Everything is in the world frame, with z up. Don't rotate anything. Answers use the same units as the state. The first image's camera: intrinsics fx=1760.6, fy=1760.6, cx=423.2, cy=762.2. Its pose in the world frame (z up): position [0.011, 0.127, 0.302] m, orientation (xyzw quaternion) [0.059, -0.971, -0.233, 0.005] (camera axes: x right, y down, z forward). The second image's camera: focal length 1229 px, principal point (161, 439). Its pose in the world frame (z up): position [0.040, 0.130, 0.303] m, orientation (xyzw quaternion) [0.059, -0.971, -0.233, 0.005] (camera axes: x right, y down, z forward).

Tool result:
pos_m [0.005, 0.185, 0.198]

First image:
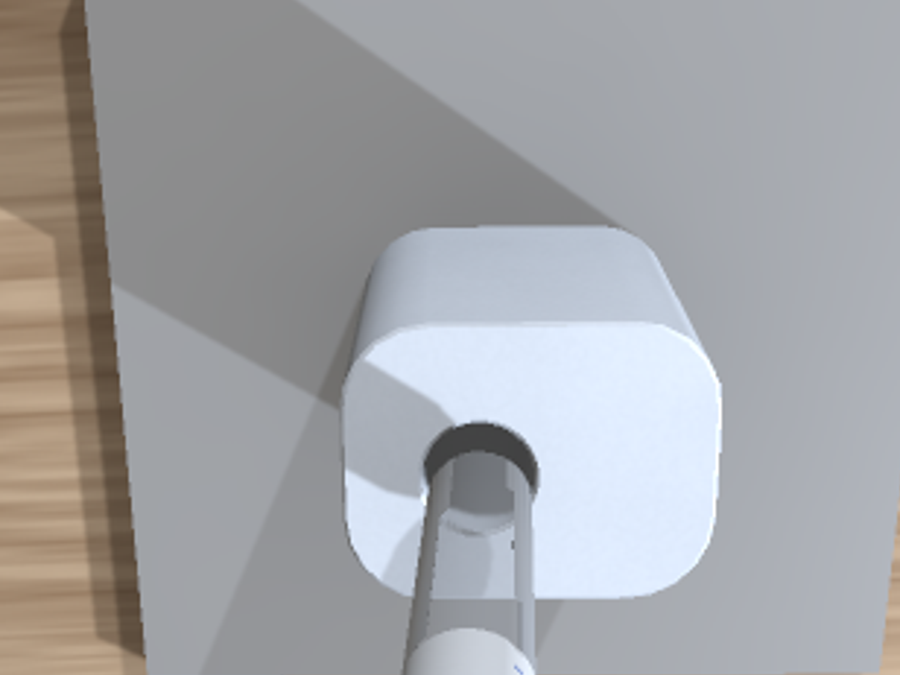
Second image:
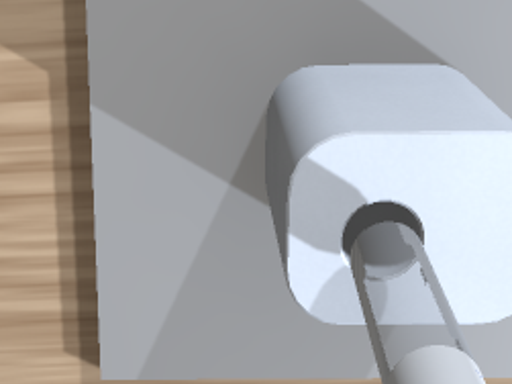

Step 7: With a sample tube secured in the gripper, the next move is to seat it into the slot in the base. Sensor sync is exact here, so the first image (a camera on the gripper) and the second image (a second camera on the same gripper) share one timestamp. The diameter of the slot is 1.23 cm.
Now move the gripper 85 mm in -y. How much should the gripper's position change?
[0.000, -0.085, 0.000]

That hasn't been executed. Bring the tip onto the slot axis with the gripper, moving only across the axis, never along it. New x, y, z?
[0.005, 0.184, 0.198]
